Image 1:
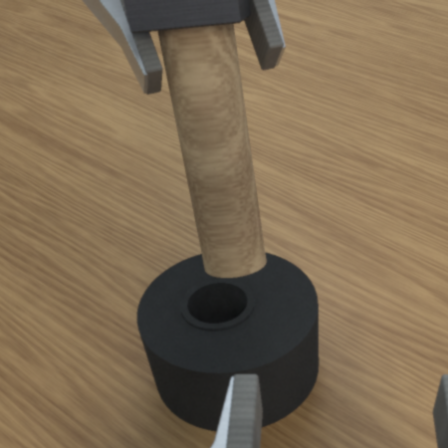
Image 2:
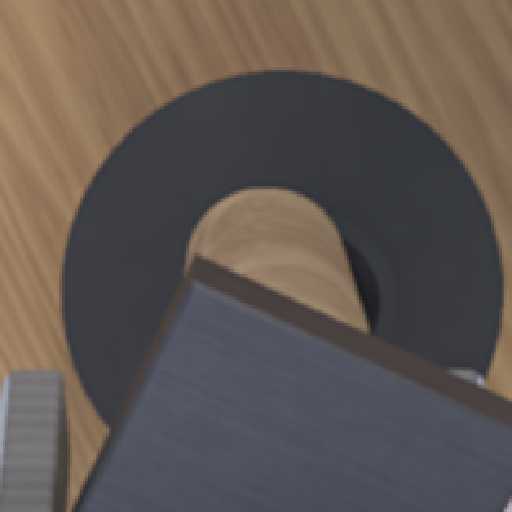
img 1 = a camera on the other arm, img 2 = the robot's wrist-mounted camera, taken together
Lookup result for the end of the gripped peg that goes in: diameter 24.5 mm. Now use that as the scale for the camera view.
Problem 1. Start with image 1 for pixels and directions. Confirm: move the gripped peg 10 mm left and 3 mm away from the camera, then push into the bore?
Not yet. Tilt the gripped peg's back end 16 degrees towards the camera, pivoting on its tip. Then make that move, and push it straight in.
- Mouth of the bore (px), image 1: [217, 302]
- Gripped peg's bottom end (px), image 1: [235, 264]
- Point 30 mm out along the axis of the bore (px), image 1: [207, 245]
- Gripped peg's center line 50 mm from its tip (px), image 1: [213, 133]
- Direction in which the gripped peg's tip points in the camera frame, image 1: [0.08, 0.84, 0.53]
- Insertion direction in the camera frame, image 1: [0.01, 0.67, 0.74]
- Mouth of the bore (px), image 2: [306, 302]
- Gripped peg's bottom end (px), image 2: [265, 265]
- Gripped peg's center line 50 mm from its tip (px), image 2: [272, 367]
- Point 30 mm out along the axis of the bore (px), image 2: [325, 301]
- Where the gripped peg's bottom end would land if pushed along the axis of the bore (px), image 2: [256, 269]
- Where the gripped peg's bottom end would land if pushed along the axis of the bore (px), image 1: [241, 304]
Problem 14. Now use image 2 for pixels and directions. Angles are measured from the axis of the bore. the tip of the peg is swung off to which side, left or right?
right
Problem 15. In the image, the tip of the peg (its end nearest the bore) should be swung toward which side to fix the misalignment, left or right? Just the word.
left
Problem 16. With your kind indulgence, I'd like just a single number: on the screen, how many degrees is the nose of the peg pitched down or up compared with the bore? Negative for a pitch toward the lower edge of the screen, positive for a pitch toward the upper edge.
+16°
